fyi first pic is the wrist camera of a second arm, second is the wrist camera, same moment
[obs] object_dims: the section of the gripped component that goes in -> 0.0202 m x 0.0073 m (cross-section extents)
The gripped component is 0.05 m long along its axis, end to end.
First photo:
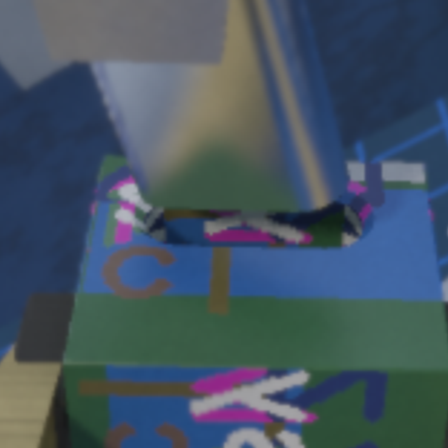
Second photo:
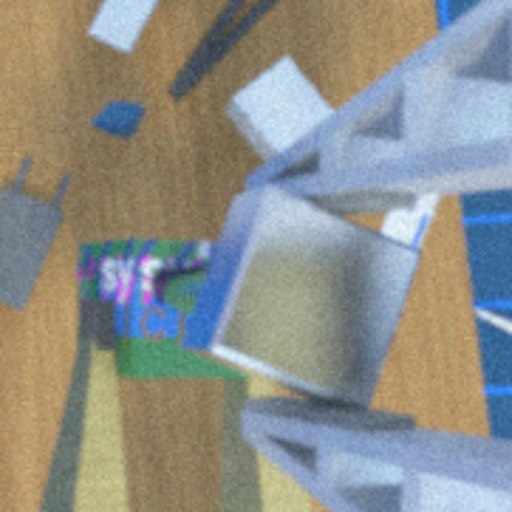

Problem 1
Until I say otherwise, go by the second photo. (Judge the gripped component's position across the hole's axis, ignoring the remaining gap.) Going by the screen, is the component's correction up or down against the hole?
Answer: The correction is up on the screen.
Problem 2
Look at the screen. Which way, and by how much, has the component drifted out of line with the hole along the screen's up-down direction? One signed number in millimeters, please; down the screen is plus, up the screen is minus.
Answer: +4 mm
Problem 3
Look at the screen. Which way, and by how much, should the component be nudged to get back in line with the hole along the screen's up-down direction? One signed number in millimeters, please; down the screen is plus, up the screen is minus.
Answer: -4 mm
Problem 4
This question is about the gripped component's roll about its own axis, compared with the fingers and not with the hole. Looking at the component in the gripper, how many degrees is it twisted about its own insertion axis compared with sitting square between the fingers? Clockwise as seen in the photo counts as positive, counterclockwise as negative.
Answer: 20°
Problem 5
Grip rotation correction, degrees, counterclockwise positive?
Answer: +20°
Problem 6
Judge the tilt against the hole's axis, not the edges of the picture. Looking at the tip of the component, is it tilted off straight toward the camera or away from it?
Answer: Away
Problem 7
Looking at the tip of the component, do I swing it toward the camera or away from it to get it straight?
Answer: Toward
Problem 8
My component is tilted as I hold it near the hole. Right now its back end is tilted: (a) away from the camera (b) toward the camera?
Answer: b
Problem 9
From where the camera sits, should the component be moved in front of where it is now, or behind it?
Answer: behind
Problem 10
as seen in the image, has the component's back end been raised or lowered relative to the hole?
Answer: it's been raised.
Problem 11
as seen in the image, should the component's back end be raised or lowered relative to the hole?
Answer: it should be lowered.
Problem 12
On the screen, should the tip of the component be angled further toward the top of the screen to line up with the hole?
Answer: Yes
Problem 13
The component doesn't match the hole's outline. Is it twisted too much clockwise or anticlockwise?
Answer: clockwise
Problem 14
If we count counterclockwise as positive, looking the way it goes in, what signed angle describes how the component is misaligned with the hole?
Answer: -20°
